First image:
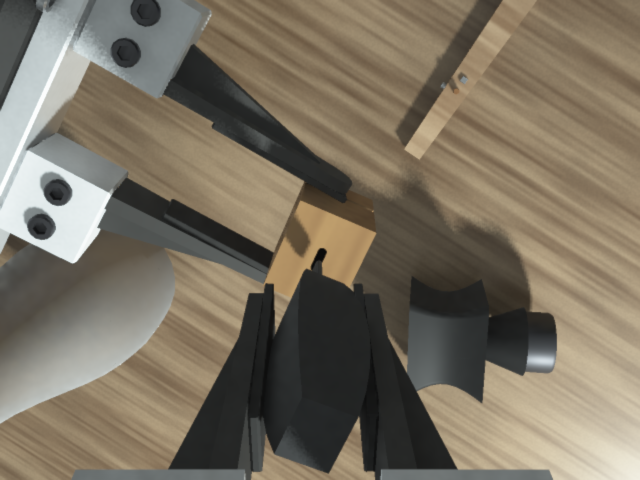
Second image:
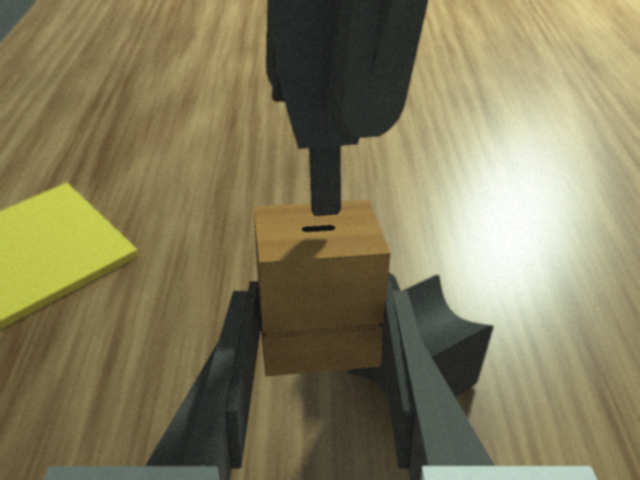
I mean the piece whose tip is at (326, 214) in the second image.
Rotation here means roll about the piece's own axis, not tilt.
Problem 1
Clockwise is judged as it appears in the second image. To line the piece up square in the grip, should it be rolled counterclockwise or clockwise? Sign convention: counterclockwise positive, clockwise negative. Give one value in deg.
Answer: 23

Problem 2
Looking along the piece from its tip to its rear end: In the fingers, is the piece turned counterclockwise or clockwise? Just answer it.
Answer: Counterclockwise

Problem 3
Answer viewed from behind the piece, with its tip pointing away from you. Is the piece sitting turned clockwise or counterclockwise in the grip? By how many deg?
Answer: 23° clockwise

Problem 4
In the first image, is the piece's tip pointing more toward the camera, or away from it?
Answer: Away

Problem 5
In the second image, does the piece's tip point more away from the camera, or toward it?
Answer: Away
